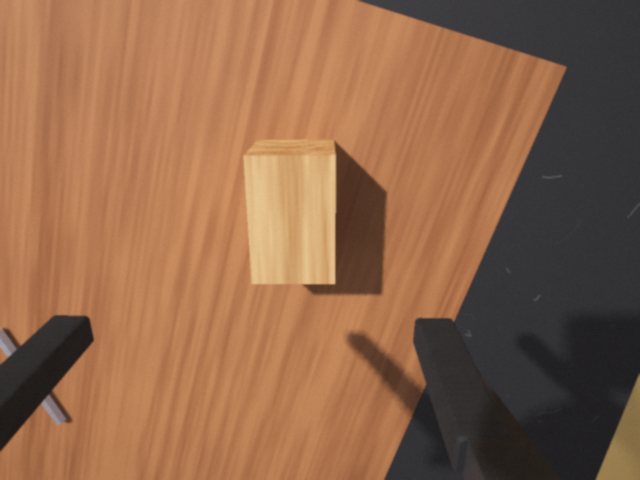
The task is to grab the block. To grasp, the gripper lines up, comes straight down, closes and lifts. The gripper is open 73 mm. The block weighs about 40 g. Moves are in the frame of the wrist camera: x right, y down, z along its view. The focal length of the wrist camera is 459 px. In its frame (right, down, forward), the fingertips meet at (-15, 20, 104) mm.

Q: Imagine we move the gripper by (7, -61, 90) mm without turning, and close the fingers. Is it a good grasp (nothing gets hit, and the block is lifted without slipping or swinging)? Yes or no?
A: Yes
